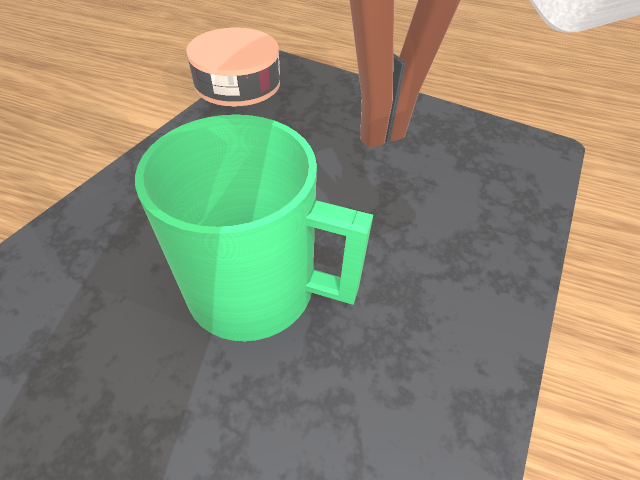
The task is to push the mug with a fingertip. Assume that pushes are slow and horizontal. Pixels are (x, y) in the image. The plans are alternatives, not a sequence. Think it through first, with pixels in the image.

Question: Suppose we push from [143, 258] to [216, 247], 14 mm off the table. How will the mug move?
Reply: Center of mass: [252, 244]
Looking along the push, its line passes 24 mm left of the center of mass.
Pushing on the left turns it clockwise.
Answer: It slides, and turns clockwise by about 30° (seen from above).

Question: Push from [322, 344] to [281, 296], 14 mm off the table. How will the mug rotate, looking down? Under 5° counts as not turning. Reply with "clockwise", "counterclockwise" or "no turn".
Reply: Center of mass: [252, 244]
Looking along the push, its line passes 1 mm right of the center of mass.
That leaves almost no lever to turn it.
Answer: no turn
